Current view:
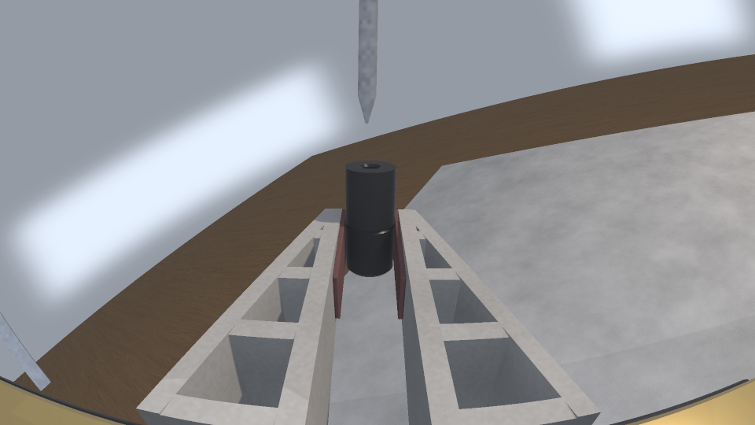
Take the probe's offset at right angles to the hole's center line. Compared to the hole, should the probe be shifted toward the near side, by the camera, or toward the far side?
Toward the far side, 33 mm.
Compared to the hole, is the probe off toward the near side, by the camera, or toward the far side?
Toward the near side, 33 mm.
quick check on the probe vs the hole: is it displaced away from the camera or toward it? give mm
toward the camera, 33 mm
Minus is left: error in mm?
-1 mm
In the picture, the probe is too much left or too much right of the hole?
Too much left
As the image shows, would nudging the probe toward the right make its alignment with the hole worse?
No
